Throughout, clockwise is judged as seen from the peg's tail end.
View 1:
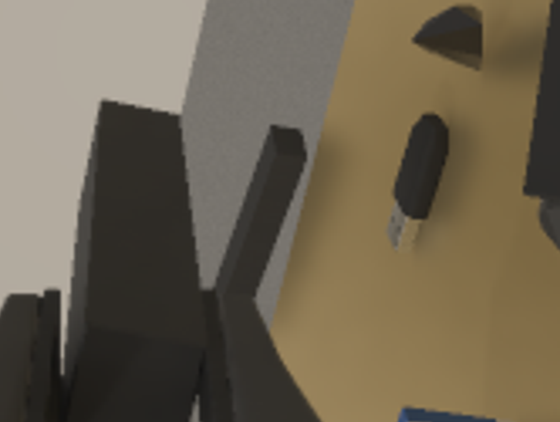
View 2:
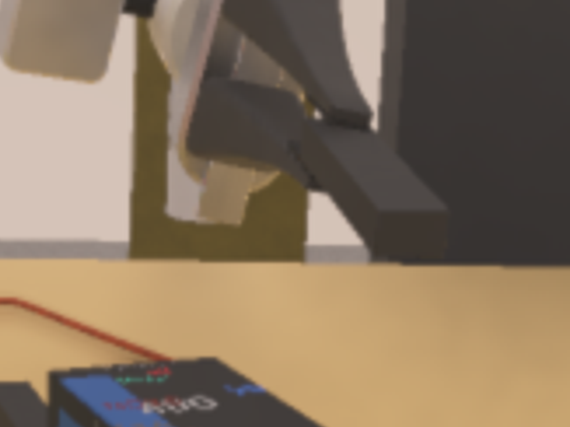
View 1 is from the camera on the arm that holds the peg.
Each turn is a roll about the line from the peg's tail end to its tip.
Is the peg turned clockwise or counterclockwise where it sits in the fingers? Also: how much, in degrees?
Clockwise, 11 degrees

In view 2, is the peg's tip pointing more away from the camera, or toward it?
Toward
